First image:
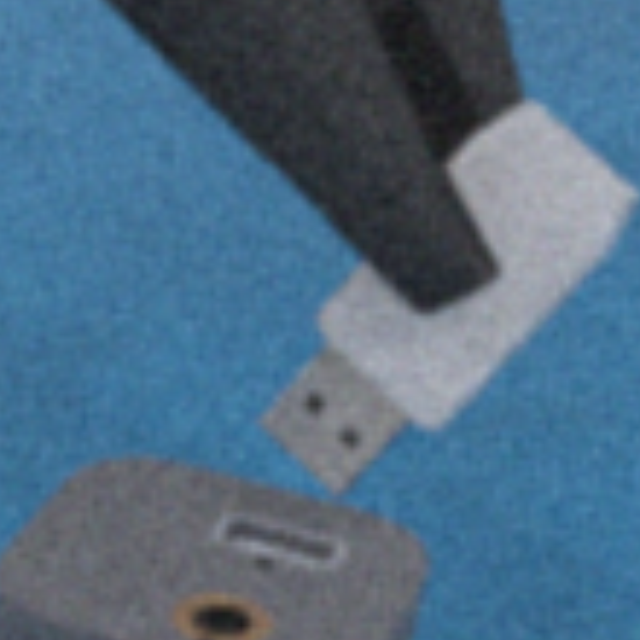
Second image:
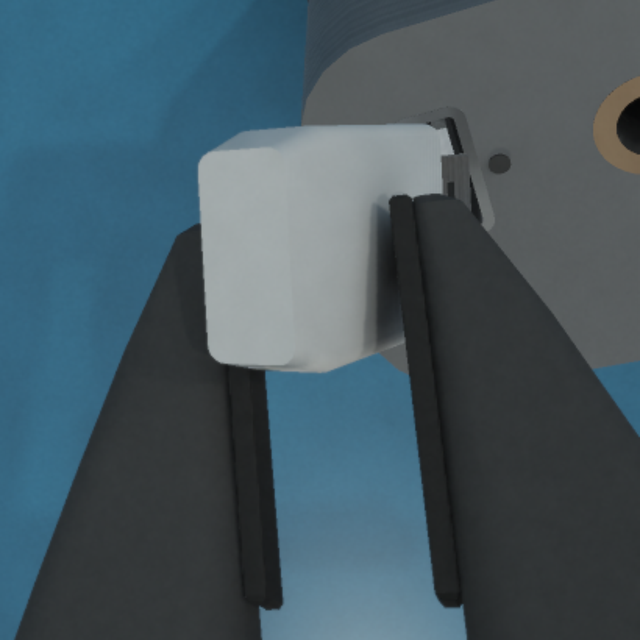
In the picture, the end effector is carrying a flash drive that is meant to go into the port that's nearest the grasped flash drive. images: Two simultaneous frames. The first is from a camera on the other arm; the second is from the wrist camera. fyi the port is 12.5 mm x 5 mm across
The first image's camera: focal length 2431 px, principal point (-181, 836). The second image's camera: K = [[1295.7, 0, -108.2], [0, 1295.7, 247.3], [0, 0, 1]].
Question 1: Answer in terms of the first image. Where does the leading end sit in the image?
(302, 458)
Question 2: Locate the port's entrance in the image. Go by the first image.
(278, 542)
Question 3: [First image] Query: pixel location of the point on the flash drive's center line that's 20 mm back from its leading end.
(430, 317)
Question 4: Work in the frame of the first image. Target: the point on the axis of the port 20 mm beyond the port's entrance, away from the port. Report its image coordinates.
(307, 378)
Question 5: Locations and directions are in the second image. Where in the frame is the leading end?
(447, 219)
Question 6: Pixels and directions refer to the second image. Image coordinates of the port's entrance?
(442, 177)
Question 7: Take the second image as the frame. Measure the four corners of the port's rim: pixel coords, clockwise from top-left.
(400, 129), (452, 115), (484, 223), (432, 235)
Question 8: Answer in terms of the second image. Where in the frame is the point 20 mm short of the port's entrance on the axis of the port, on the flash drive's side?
(457, 280)
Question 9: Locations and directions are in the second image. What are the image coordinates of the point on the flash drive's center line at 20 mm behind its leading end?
(366, 234)
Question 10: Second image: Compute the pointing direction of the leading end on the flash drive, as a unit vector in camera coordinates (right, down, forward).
[0.65, -0.08, 0.75]
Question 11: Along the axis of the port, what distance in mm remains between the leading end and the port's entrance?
10.8 mm
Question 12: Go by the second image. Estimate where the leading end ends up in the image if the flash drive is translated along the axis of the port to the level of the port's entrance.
(439, 168)
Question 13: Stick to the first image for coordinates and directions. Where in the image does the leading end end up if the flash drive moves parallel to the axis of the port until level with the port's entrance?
(287, 544)
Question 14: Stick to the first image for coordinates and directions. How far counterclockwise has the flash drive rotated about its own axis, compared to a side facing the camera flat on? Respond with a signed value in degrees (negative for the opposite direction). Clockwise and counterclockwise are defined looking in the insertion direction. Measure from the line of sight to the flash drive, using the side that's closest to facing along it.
-9
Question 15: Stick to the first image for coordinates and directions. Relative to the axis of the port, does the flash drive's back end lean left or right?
Right
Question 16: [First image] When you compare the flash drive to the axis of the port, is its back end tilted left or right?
Right
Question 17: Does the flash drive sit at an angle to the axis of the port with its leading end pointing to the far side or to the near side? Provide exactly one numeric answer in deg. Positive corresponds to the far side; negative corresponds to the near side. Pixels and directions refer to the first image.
-9
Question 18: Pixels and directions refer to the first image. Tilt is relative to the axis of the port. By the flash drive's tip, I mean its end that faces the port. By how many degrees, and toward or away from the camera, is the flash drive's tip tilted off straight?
9 degrees, toward the camera.
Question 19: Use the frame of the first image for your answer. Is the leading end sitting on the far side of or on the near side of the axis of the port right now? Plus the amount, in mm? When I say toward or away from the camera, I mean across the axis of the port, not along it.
0.2 mm to the near side
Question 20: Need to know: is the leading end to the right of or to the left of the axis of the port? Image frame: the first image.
Right
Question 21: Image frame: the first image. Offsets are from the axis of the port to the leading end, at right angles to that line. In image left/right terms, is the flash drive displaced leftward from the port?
No
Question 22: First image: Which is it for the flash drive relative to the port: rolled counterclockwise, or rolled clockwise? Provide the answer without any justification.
Clockwise
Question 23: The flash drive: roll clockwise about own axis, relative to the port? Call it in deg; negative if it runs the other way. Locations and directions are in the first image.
8
